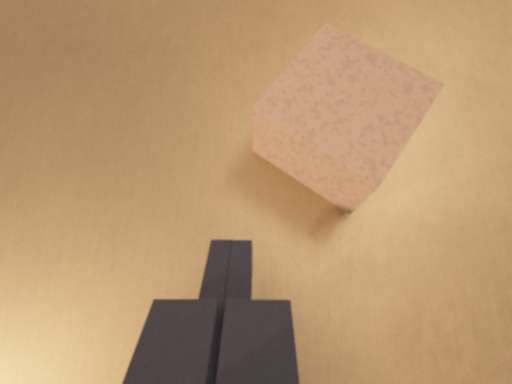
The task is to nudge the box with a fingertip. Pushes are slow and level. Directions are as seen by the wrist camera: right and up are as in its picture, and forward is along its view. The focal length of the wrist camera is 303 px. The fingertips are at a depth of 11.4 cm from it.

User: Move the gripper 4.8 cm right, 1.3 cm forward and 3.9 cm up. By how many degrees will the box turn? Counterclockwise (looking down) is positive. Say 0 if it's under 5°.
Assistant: 16

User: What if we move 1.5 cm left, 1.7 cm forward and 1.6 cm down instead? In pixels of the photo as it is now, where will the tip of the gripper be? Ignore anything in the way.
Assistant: (200, 281)

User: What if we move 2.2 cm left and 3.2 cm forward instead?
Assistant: (191, 239)
